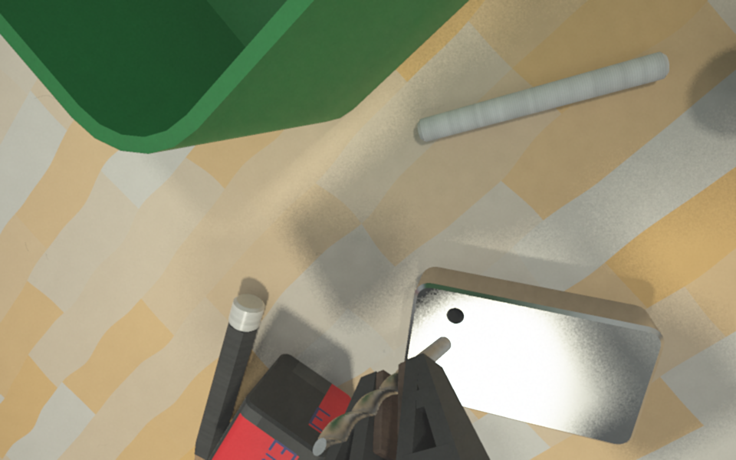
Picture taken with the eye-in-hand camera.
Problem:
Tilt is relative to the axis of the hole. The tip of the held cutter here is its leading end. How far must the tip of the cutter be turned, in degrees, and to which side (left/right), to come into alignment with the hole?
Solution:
16.6 degrees, left
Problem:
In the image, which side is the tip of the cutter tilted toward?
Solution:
Right
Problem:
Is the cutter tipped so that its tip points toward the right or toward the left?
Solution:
Its tip points toward the right.
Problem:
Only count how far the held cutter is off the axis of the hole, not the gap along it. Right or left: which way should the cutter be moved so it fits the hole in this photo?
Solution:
right
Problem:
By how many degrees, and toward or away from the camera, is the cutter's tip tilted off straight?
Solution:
6.1 degrees, away from the camera.
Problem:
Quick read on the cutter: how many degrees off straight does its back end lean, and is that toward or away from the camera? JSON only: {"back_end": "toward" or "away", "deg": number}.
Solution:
{"back_end": "toward", "deg": 6.1}
